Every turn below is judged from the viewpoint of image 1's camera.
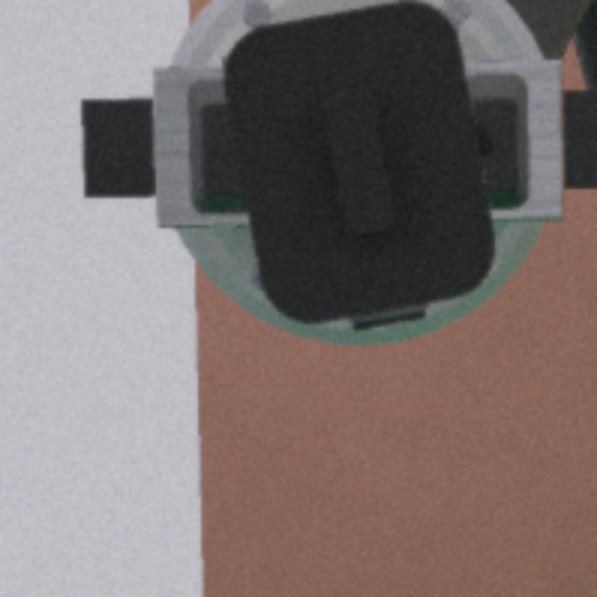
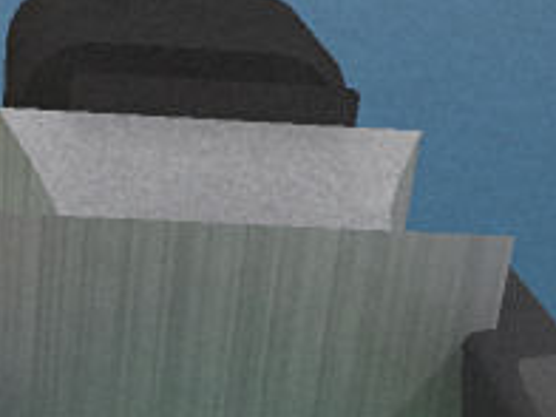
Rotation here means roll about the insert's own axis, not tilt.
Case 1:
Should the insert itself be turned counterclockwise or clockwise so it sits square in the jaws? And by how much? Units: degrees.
9° clockwise
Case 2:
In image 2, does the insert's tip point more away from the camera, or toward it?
away
